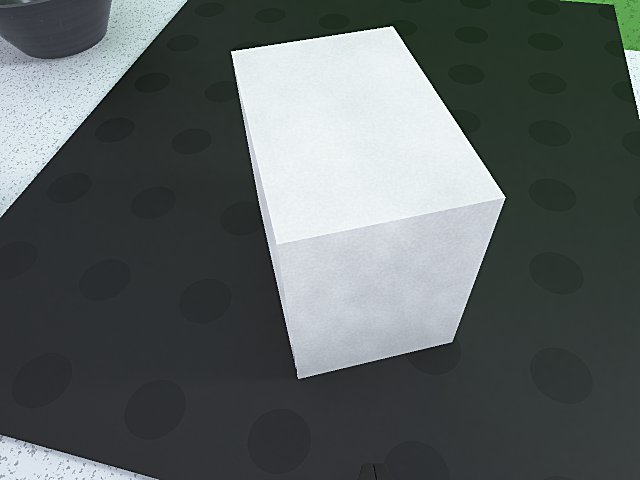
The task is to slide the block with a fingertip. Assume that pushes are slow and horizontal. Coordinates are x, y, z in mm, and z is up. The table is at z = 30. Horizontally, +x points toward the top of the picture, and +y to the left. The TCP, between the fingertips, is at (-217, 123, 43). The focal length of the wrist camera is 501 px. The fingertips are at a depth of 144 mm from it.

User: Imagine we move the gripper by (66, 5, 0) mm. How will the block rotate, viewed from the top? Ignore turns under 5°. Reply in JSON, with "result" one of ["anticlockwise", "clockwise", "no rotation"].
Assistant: {"result": "no rotation"}

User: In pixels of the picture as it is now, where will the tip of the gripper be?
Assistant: (348, 280)

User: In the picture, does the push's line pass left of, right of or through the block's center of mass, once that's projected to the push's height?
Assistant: Through it
